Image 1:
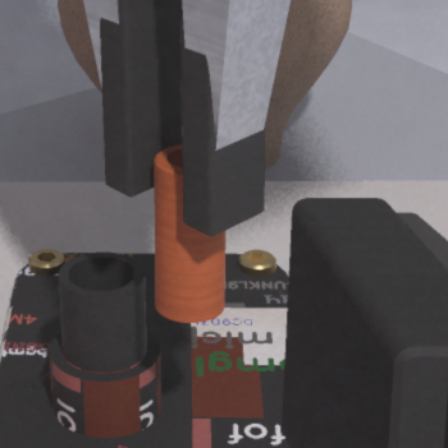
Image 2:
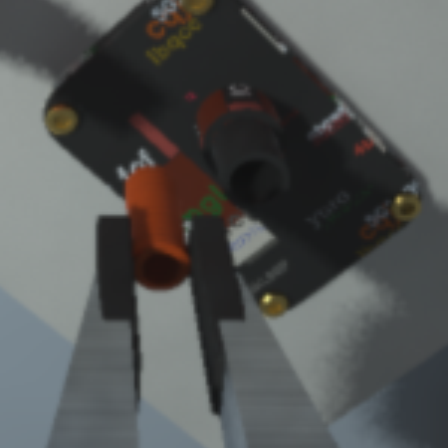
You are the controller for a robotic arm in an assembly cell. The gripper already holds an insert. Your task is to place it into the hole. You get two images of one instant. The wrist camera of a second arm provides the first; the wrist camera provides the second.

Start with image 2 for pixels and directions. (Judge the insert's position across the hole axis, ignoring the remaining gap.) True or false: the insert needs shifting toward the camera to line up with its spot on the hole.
False

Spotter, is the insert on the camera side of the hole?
Yes

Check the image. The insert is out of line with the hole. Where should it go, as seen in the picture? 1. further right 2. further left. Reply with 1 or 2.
1

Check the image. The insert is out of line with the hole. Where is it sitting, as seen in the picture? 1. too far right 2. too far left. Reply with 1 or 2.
2

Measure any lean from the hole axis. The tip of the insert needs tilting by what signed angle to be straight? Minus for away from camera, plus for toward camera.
-2°

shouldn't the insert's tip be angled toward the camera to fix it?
no

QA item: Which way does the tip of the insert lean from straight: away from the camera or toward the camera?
The tip leans 2° toward the camera.
